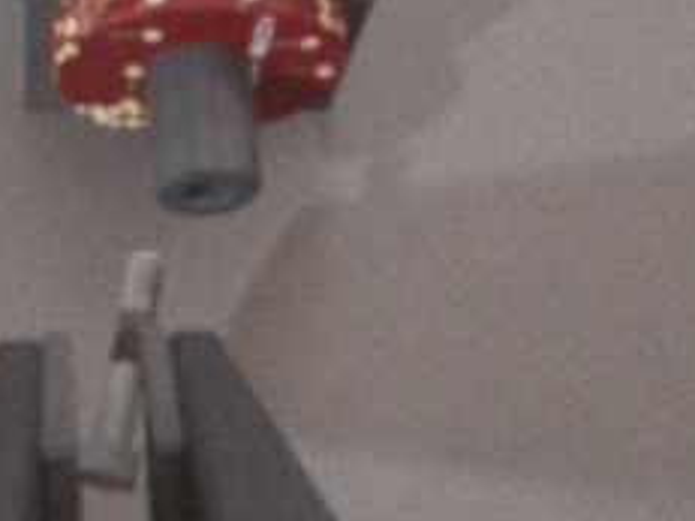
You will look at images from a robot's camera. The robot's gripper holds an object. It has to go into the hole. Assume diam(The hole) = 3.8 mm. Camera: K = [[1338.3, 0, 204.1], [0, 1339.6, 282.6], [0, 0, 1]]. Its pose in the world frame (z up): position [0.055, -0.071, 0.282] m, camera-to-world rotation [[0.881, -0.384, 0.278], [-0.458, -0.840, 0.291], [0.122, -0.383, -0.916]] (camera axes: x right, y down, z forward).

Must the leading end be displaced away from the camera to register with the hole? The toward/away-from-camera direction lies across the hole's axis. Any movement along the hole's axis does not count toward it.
Yes

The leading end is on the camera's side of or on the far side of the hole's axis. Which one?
Camera's side

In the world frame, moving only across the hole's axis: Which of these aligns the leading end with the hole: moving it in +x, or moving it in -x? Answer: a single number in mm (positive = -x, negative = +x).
-5.4

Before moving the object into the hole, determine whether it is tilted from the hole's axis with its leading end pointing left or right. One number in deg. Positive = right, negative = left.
14

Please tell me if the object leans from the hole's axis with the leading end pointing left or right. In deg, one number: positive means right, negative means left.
14

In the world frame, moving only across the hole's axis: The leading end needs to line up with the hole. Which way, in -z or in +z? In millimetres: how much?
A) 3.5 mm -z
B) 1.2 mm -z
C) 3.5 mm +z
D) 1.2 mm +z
A

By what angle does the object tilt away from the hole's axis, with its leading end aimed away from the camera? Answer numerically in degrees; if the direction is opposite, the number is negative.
1

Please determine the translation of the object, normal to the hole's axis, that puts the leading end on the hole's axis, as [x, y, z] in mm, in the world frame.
[5.4, -2.3, -3.5]

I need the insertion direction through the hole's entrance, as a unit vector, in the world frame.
[0.39, 0.92, 0.00]

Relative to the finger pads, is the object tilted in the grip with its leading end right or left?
Right

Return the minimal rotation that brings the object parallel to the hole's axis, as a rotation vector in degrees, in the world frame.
[-1, 0, 14]
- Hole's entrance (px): [208, 195]
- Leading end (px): [148, 259]
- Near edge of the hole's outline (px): [207, 185]
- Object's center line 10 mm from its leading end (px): [125, 375]
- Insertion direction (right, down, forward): [-0.07, -0.92, 0.38]
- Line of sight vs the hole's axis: 64°

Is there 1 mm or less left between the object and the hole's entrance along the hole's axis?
No
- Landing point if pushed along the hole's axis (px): [143, 177]
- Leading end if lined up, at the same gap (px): [214, 274]
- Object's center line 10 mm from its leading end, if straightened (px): [156, 376]
